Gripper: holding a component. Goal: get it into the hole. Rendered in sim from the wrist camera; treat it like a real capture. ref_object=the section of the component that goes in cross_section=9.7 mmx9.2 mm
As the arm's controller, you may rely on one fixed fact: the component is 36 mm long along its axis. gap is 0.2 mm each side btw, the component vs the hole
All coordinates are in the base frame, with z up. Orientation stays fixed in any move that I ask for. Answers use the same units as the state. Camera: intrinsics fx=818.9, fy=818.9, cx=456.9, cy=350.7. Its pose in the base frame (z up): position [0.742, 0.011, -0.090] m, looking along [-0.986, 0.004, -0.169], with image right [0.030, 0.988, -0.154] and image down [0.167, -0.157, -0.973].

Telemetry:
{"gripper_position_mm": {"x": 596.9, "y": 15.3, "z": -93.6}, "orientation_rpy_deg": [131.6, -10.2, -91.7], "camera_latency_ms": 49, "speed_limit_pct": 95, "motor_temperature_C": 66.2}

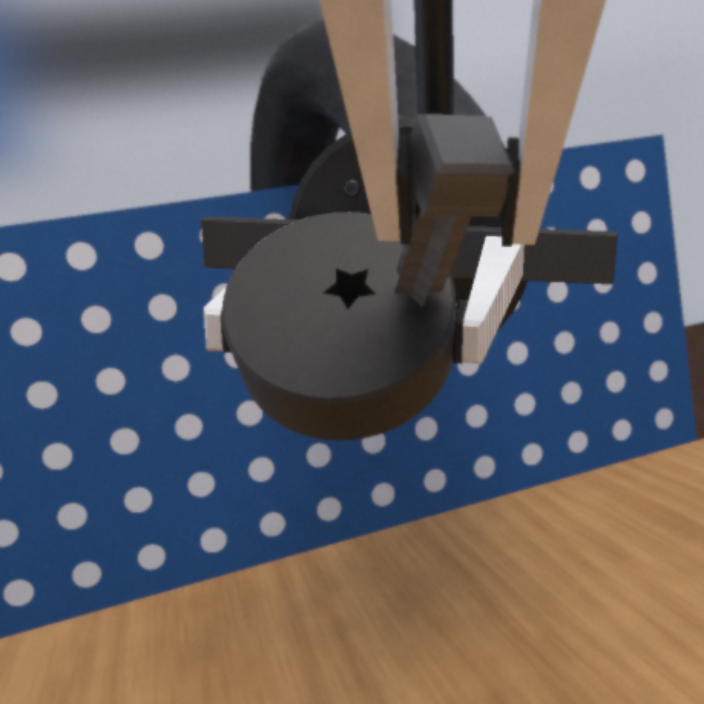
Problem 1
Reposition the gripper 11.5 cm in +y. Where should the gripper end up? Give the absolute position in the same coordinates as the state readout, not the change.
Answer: {"x": 596.9, "y": 130.3, "z": -93.6}
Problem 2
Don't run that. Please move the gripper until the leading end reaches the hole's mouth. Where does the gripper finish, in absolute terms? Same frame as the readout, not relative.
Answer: {"x": 593.5, "y": 2.6, "z": -92.0}
